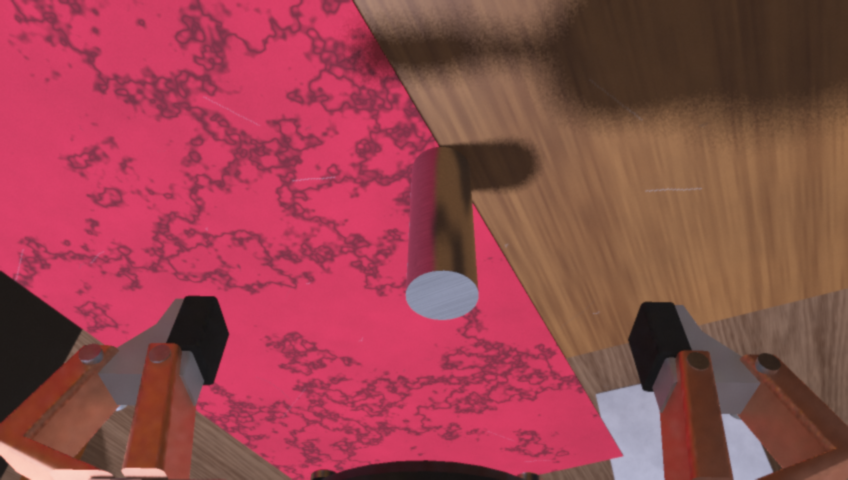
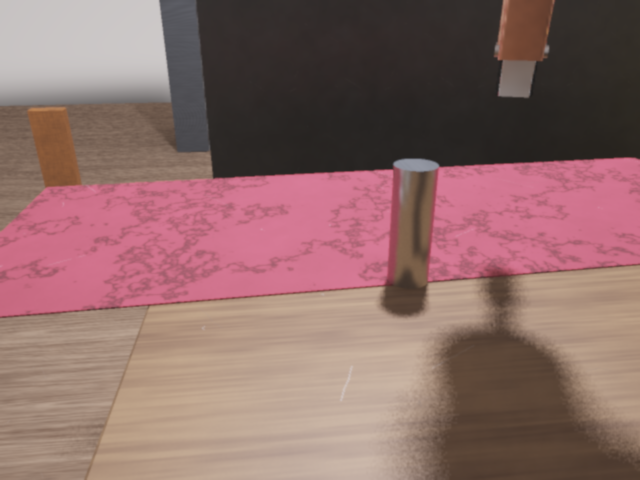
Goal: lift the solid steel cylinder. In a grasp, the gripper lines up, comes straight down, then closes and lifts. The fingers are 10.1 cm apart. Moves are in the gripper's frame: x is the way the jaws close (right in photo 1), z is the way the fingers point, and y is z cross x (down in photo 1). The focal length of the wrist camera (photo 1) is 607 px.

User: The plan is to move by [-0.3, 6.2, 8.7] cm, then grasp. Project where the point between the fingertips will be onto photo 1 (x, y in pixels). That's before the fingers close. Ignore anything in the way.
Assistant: [422, 254]

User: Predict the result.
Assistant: A finger catches its edge, and pushes it aside.

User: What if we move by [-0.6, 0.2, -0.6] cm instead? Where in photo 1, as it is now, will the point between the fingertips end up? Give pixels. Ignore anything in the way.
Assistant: [402, 340]

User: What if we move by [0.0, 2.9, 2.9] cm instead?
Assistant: [428, 306]
